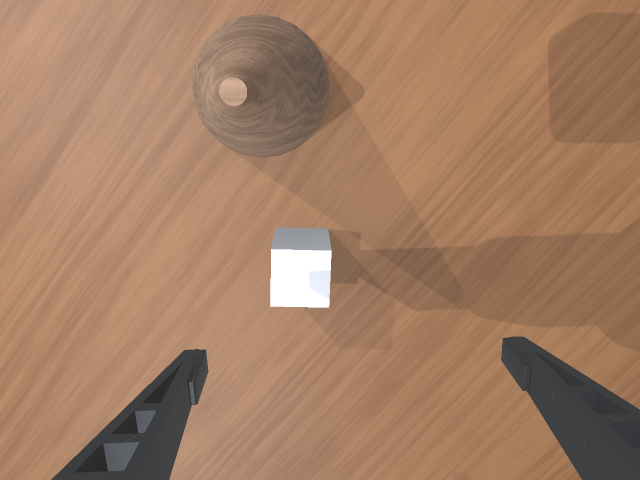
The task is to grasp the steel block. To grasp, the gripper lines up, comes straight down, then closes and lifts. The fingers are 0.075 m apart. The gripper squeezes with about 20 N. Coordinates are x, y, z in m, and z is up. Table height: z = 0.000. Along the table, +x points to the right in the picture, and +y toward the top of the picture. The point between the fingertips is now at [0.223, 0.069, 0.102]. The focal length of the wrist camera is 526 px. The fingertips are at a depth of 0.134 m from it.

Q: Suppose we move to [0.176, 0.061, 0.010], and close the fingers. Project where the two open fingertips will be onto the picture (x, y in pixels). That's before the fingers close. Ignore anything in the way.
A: [136, 270] and [313, 263]

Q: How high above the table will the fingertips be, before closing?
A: 0.010 m

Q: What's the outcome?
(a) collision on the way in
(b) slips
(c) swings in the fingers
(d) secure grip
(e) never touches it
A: a
